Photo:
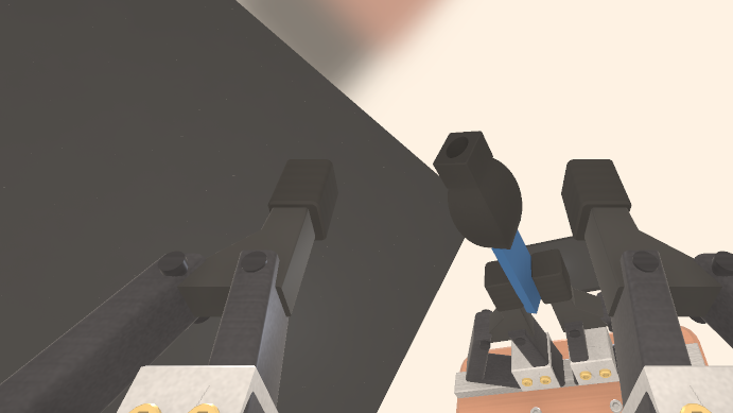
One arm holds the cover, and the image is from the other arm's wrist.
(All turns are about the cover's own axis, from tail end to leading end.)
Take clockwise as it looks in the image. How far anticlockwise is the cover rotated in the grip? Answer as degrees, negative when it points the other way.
-19.0

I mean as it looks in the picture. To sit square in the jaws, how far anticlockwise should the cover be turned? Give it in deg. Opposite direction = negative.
19.0

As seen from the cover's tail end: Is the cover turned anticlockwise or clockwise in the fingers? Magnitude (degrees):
19.0° anticlockwise

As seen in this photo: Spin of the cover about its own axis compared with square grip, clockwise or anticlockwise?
clockwise
